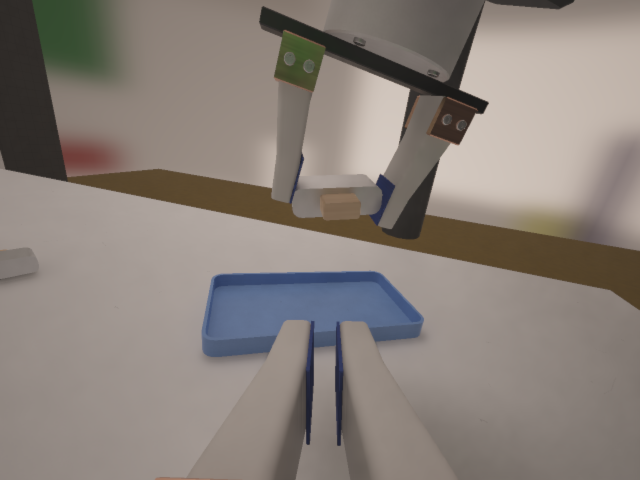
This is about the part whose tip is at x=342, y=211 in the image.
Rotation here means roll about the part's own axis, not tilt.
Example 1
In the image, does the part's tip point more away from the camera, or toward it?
toward
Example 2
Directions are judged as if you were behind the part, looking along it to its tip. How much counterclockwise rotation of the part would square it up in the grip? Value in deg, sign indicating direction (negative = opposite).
18
